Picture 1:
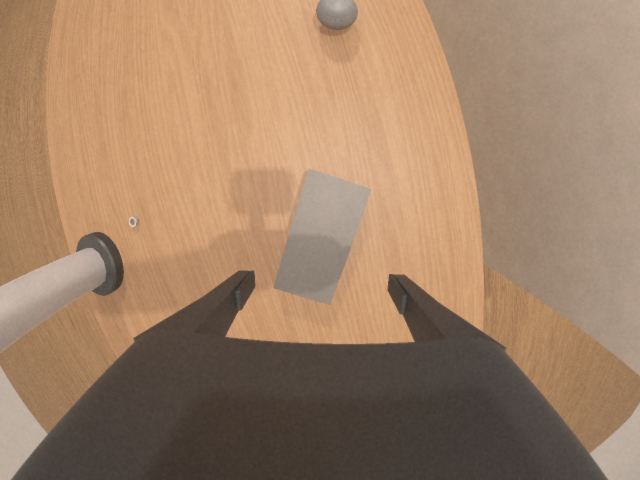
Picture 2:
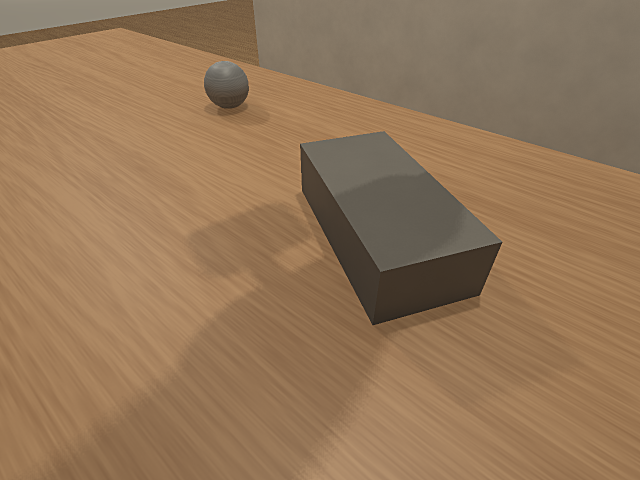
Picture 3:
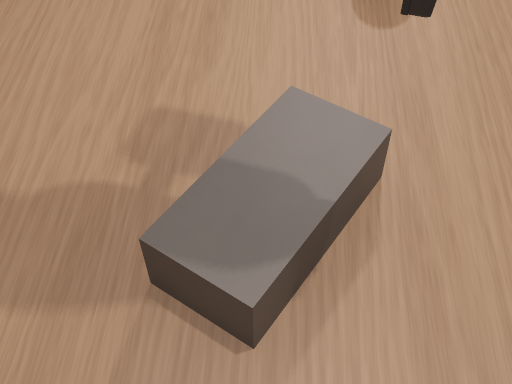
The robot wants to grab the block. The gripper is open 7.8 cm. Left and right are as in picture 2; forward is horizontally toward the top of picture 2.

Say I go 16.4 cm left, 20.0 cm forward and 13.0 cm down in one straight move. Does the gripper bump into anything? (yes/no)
yes
